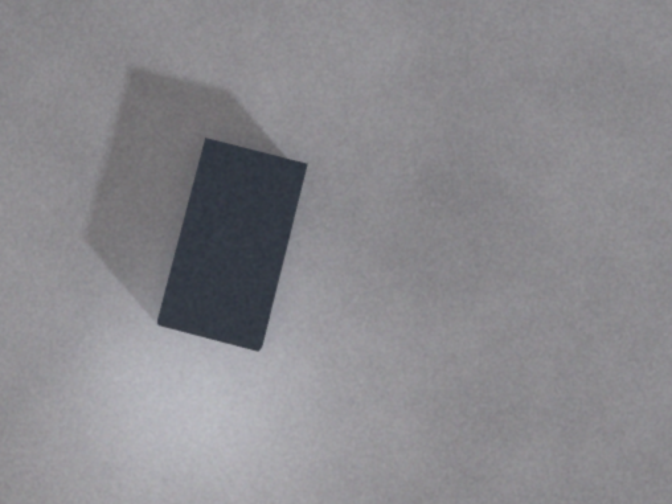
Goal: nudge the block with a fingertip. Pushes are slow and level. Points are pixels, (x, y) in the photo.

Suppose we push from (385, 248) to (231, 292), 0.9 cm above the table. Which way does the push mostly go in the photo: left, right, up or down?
left

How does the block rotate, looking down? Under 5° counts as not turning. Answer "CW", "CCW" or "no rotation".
CW
